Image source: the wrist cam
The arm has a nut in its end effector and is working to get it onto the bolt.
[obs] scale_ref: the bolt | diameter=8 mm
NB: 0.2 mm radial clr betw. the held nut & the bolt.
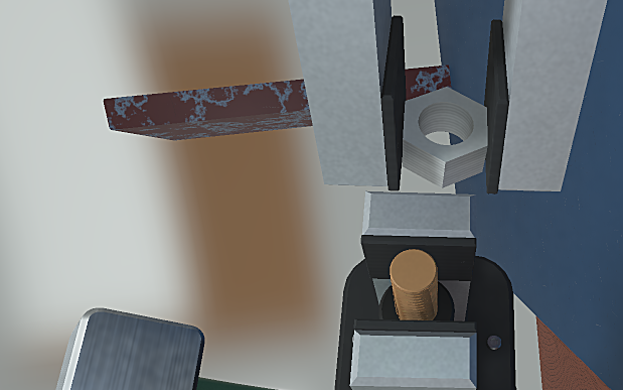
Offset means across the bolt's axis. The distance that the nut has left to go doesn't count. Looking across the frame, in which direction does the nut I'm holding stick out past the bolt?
To the right.

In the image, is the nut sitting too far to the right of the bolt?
Yes

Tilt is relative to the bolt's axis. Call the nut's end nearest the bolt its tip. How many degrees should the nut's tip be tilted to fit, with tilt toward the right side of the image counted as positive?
4°

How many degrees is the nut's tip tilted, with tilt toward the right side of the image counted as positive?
-4°

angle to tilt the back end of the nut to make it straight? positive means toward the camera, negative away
+4°

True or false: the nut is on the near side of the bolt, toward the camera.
False

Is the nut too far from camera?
Yes

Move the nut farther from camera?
No
